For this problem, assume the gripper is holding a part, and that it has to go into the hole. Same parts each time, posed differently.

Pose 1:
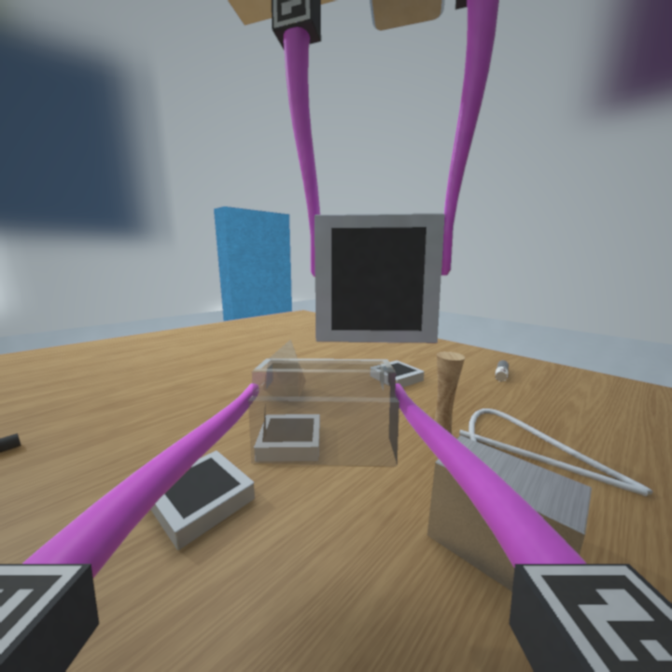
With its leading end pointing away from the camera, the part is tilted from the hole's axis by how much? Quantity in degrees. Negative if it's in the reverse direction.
0

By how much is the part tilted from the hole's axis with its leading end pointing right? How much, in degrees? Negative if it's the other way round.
0

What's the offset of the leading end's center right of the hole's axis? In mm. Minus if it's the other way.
21.6

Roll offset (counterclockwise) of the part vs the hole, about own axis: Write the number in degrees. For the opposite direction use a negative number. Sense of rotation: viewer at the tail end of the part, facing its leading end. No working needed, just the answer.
-2

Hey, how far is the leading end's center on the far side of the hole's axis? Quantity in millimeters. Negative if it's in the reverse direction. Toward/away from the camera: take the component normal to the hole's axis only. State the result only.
-1.6
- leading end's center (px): [374, 340]

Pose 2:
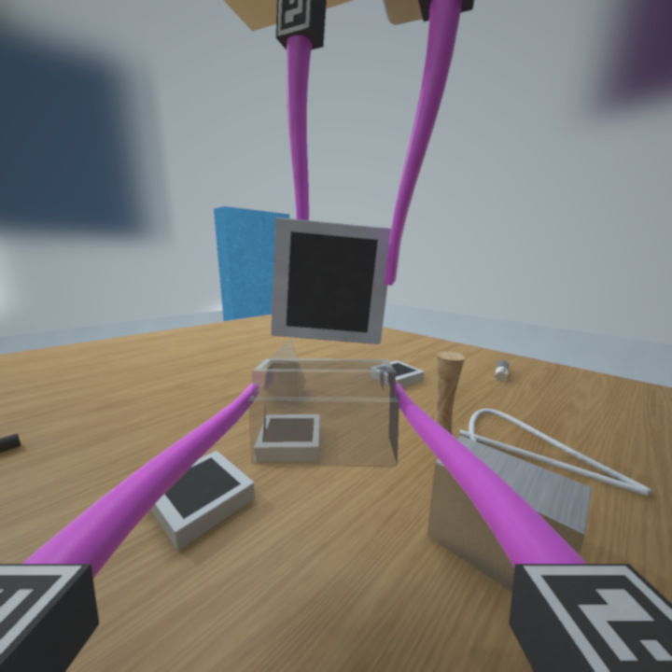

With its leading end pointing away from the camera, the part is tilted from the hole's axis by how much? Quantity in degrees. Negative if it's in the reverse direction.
4

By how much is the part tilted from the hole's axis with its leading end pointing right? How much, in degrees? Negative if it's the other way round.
-5

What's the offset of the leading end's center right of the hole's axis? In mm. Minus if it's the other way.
0.6

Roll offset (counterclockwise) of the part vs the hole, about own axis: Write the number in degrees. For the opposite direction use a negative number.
3

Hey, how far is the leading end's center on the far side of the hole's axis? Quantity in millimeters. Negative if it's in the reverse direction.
9.7
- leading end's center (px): [326, 337]

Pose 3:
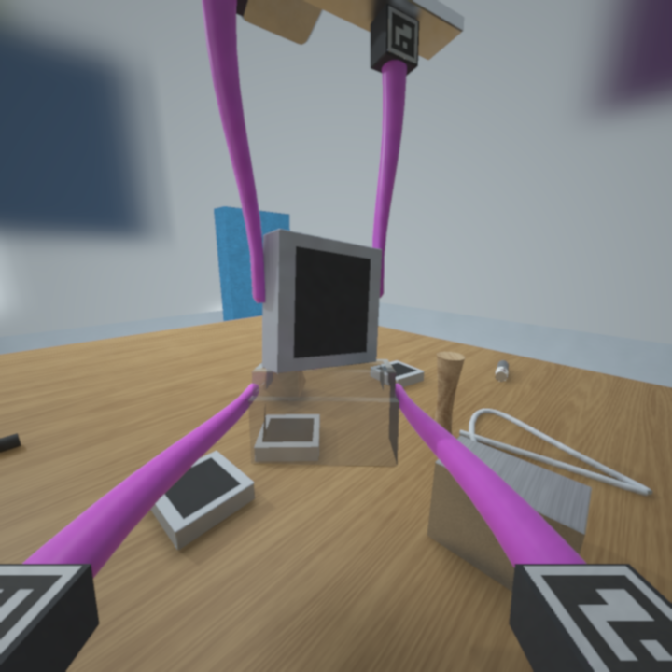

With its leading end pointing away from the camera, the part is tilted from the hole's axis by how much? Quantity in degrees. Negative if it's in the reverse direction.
-3

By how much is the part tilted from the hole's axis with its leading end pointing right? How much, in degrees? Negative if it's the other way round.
-2

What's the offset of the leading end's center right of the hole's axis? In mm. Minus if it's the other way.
-0.6

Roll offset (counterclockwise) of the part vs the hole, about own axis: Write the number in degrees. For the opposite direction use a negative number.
39

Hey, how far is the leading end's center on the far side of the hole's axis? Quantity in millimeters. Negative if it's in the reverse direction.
-6.9
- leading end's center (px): [323, 364]

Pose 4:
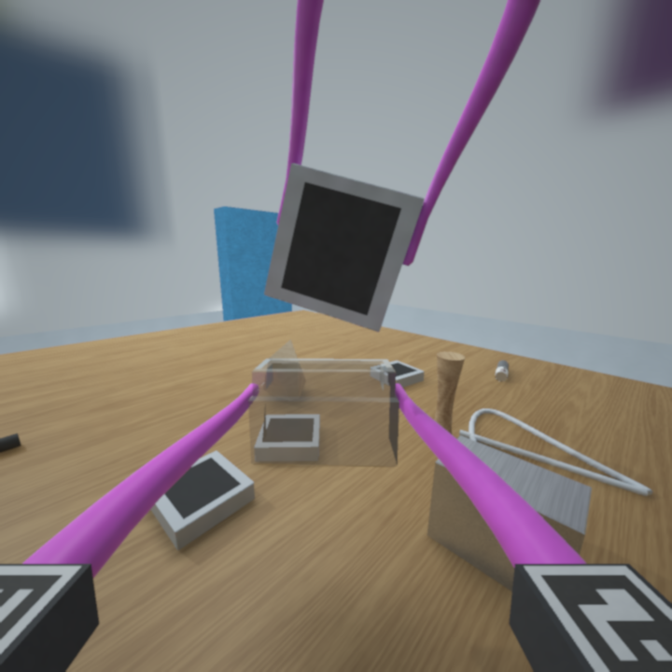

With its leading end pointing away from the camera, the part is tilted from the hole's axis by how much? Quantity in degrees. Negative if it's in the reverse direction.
9

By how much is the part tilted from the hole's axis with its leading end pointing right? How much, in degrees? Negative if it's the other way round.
-15

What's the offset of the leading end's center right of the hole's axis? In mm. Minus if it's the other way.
-0.4

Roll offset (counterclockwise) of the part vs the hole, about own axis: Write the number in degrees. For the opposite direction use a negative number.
-9

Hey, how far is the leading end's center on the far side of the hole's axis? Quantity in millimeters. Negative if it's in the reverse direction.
-3.2
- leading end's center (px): [323, 310]

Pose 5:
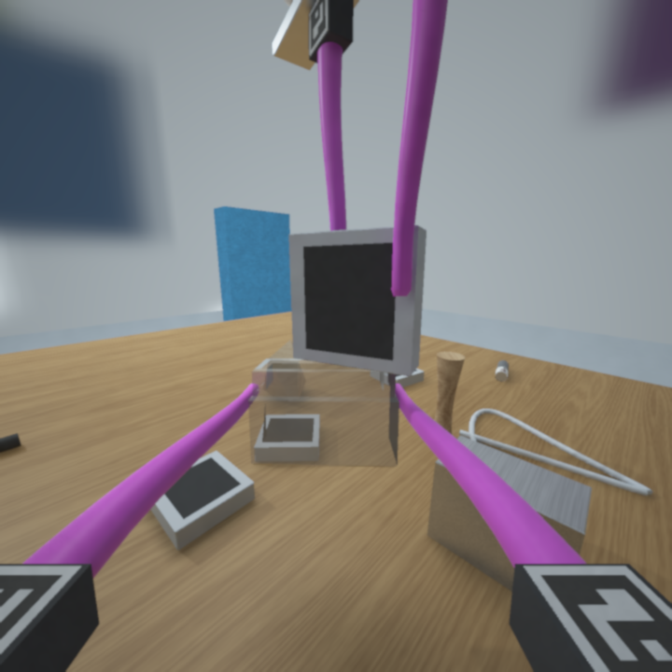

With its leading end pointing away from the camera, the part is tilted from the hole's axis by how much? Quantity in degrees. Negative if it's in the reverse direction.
4

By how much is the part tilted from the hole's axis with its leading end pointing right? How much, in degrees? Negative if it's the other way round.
0

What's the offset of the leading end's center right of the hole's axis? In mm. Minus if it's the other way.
11.8

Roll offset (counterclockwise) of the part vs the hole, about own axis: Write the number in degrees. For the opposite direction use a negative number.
-26

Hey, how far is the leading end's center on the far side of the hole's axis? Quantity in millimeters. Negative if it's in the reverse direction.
-11.9
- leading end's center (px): [353, 362]

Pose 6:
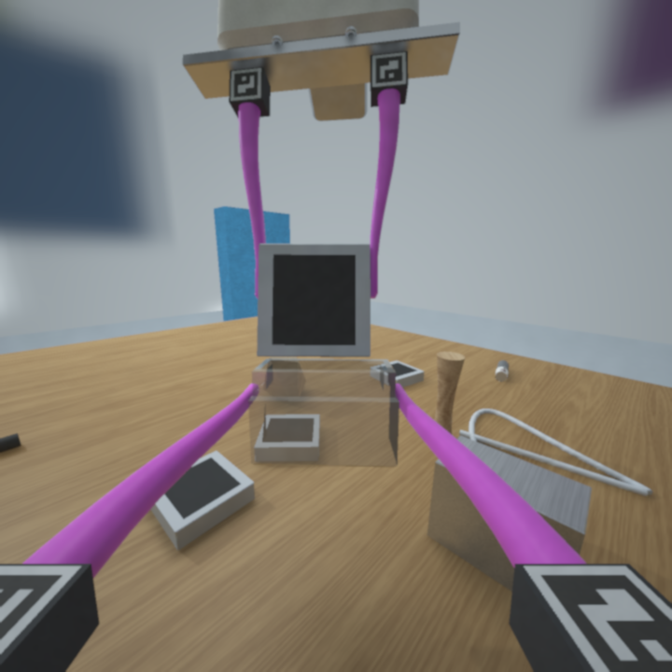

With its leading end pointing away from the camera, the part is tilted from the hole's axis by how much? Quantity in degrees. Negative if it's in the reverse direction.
-12

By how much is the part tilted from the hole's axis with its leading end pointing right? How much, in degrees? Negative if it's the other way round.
-1

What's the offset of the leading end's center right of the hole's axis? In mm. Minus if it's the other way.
-4.7

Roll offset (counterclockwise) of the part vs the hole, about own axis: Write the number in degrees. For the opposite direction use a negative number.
2

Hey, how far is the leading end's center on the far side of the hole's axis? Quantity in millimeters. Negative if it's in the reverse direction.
4.4
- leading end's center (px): [314, 356]
